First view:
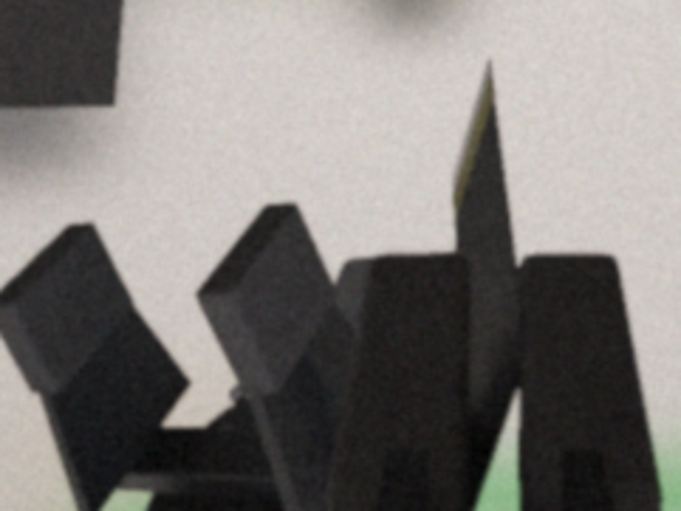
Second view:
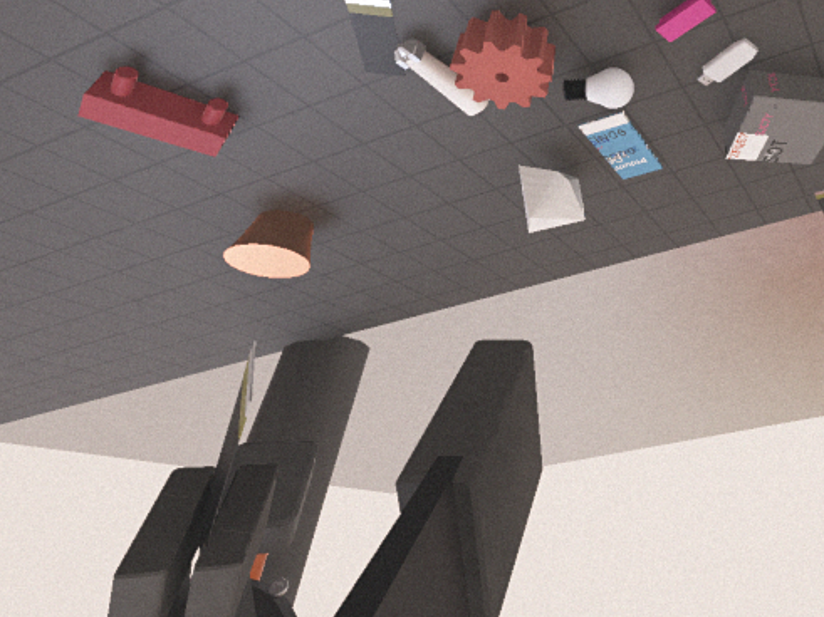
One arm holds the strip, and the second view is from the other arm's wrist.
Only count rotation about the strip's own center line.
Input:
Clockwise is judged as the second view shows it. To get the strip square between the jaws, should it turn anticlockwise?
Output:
No
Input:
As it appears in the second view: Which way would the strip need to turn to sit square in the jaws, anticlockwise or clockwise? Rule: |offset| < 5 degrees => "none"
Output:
Clockwise
